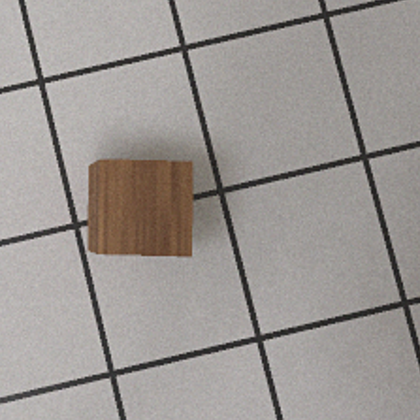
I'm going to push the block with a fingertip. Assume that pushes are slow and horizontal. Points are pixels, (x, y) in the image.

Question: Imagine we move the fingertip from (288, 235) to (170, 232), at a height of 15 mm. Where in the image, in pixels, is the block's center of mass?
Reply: (137, 208)

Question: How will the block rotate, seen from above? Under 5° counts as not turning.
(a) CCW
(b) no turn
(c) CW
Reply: c
